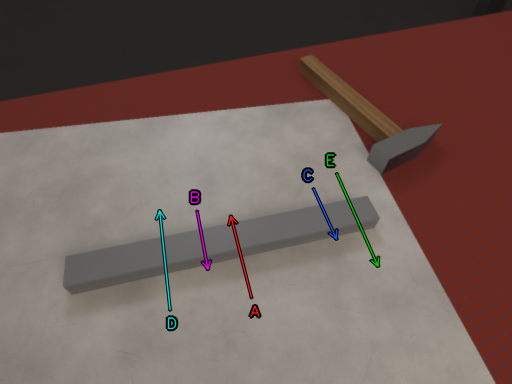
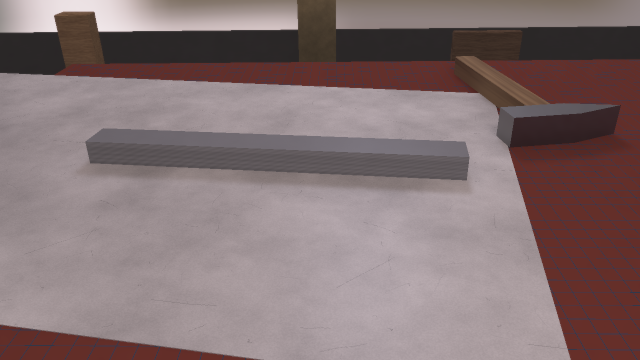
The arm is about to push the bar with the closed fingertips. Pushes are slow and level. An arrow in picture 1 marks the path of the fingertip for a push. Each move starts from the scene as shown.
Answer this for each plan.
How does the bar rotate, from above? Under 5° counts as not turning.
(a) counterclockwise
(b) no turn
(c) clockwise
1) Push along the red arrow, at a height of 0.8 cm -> a
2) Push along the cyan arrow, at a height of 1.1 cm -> c
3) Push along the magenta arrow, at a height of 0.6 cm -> a
